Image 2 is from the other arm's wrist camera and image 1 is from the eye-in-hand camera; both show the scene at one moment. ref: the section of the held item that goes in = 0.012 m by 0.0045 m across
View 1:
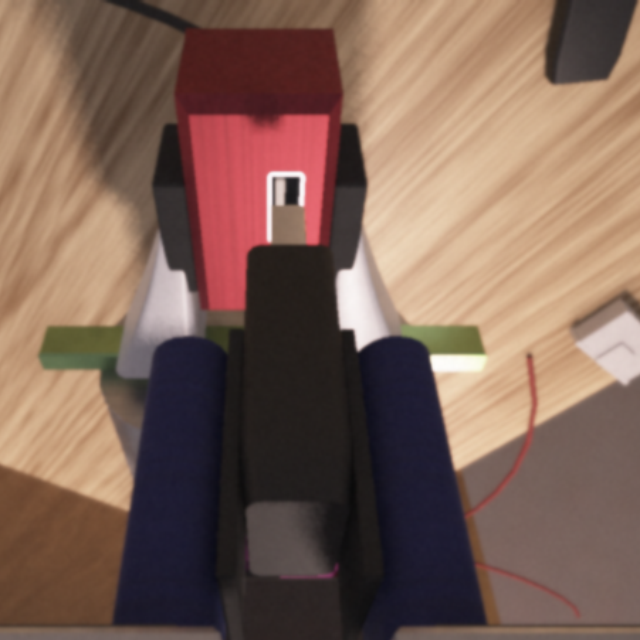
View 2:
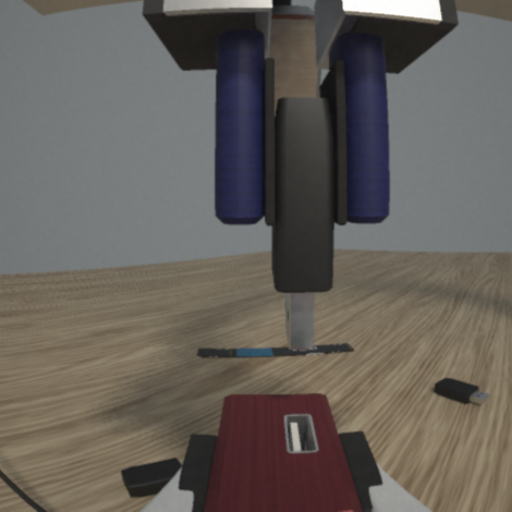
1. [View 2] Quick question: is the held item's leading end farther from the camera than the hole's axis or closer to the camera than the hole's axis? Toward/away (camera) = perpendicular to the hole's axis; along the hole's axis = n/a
Farther

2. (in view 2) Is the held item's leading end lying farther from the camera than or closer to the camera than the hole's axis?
Farther

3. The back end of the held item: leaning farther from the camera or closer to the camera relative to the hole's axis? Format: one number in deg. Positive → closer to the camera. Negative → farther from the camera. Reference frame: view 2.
0

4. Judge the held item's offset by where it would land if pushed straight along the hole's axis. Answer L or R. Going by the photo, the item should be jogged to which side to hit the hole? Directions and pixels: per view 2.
R

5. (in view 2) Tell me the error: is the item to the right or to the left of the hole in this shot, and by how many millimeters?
To the left, 1.2 millimeters
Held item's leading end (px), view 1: [286, 242]
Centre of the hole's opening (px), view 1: [285, 209]
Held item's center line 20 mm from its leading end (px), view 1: [289, 349]
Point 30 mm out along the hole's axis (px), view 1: [289, 340]
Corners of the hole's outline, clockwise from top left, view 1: [270, 175], [301, 175], [298, 240], [270, 240]
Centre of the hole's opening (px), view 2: [300, 432]
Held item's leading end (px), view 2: [298, 337]
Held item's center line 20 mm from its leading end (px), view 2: [299, 238]
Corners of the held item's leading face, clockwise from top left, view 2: [285, 326], [306, 326], [313, 349], [288, 350]
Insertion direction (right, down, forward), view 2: [0.00, 1.00, 0.00]
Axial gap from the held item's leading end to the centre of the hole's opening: 18.5 mm
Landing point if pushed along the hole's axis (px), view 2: [295, 413]
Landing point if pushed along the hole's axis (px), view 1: [284, 168]

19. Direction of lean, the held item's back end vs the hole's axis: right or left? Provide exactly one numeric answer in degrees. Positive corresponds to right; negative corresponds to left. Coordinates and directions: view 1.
0
